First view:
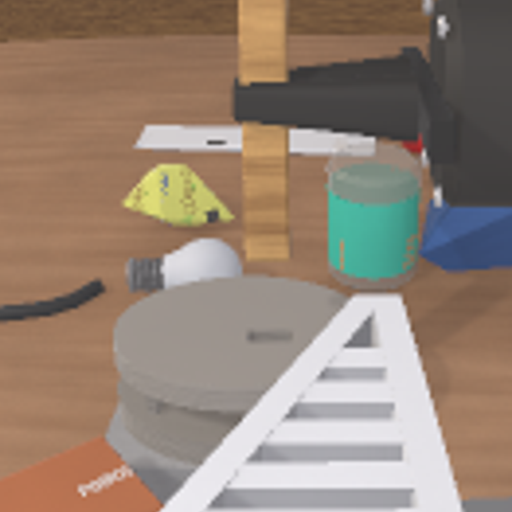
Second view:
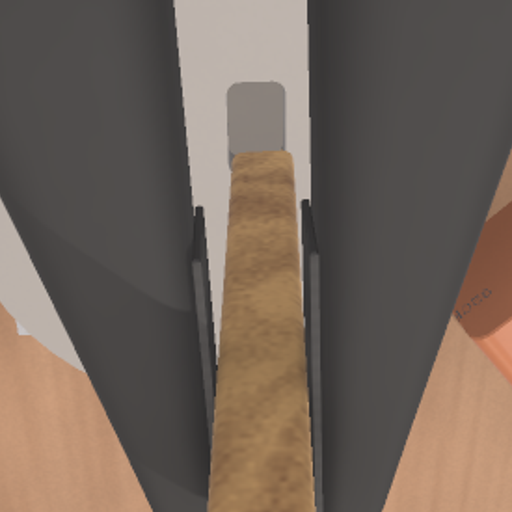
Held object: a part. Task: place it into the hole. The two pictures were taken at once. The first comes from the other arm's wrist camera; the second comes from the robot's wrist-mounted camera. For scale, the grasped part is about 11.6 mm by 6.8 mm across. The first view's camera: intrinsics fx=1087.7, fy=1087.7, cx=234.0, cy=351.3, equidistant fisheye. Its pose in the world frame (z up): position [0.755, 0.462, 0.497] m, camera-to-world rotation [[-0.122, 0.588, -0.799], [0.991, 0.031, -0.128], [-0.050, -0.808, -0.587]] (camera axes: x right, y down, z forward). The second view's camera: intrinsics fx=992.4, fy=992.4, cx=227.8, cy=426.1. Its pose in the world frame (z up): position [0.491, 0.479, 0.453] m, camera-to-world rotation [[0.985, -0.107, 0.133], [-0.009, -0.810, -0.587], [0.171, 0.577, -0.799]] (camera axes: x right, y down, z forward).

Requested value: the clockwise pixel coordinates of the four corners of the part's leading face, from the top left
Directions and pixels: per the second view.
(239, 157), (285, 154), (288, 237), (244, 239)

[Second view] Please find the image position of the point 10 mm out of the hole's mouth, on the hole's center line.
(258, 157)

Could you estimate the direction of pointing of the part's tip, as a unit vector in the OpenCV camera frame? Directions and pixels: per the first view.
[0.03, 0.91, 0.41]

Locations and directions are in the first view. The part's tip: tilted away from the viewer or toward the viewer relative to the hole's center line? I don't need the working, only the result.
toward

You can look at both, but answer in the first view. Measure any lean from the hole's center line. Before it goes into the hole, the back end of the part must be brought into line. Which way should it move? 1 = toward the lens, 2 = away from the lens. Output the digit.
1

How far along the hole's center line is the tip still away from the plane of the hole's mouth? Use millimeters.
22.4 mm

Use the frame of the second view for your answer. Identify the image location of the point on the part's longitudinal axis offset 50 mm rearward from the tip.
(264, 475)

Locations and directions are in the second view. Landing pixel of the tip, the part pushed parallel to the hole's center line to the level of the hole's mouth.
(258, 129)

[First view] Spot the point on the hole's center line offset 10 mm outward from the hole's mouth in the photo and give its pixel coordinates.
(269, 301)

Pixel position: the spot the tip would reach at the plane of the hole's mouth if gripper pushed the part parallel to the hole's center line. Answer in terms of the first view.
(269, 336)

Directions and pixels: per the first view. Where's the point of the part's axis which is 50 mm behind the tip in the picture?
(264, 70)

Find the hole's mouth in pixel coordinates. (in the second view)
(256, 129)

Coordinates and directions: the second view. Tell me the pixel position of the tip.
(264, 198)

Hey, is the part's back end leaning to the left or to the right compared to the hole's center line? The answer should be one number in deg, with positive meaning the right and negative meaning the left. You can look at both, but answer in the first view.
0.1

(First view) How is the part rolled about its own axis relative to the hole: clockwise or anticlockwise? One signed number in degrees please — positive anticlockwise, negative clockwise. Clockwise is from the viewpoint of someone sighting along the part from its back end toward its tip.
2.1

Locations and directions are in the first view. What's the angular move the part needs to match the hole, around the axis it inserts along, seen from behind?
2.1 degrees clockwise

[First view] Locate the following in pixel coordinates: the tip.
(268, 259)

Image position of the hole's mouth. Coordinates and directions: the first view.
(269, 335)

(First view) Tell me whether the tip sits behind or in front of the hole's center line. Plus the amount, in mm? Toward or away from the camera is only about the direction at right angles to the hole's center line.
in front, 0.3 mm

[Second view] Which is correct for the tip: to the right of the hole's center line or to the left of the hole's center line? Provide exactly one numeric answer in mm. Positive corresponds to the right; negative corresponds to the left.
0.3
